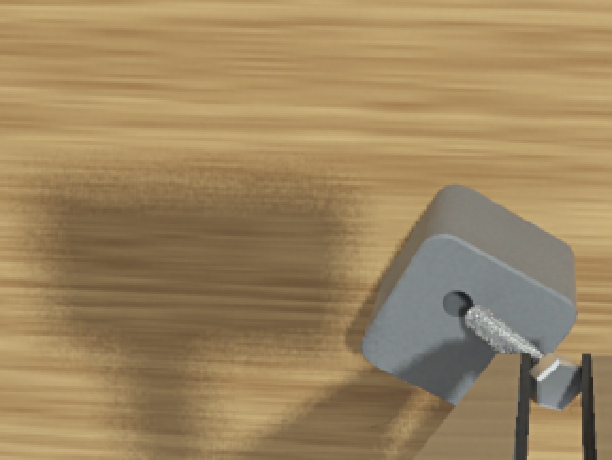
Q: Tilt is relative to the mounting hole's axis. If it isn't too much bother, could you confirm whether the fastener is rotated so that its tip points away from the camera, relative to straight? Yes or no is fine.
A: Yes

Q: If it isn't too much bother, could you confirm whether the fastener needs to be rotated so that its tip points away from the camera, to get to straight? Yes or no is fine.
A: No

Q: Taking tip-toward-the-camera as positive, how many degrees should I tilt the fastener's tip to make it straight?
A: 18.1 degrees

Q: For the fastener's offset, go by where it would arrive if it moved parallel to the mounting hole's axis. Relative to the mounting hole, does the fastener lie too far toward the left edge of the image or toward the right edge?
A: It lies too far toward the right edge.

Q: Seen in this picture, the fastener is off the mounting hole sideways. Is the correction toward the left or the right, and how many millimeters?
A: Toward the left, 3.1 mm

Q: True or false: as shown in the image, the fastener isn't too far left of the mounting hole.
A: True

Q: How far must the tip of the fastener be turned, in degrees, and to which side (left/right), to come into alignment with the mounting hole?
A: 25.5 degrees, right

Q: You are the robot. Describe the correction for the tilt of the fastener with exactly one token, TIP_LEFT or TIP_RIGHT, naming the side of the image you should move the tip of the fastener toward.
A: TIP_RIGHT
